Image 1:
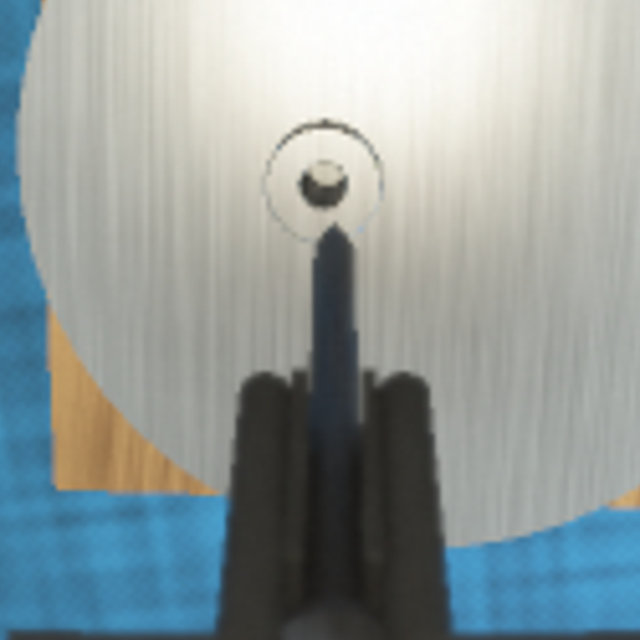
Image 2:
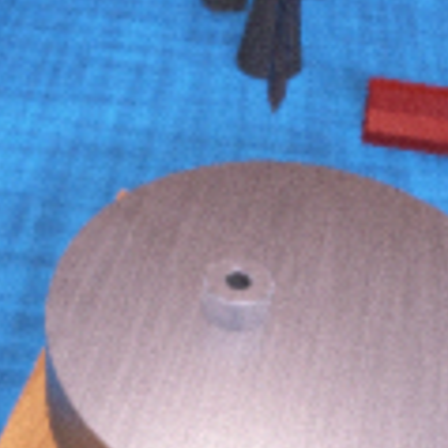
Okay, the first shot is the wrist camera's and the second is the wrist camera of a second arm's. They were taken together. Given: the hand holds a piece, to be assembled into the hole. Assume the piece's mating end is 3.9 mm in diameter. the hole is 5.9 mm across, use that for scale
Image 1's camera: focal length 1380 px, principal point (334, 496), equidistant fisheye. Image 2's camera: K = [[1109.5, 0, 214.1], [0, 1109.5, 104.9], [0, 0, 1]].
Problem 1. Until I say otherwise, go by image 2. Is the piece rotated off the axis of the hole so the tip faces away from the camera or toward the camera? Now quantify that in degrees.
away, 16°
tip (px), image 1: (334, 225)
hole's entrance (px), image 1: (323, 185)
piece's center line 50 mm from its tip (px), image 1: (334, 544)
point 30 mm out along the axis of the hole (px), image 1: (314, 224)
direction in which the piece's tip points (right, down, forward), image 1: [0.00, -0.60, 0.80]
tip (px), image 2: (273, 113)
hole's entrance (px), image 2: (238, 279)
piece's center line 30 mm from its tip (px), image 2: (288, 8)
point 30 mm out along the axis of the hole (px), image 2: (252, 173)
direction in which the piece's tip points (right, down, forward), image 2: [-0.05, 0.64, 0.76]
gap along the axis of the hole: 44.2 mm
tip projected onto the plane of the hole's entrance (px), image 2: (251, 274)
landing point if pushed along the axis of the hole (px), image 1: (342, 166)
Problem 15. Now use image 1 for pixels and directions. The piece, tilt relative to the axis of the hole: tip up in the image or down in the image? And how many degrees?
up, 16°
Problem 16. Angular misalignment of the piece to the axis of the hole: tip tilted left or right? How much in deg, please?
left, 1°
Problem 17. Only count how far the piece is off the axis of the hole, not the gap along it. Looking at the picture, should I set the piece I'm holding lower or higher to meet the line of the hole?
lower
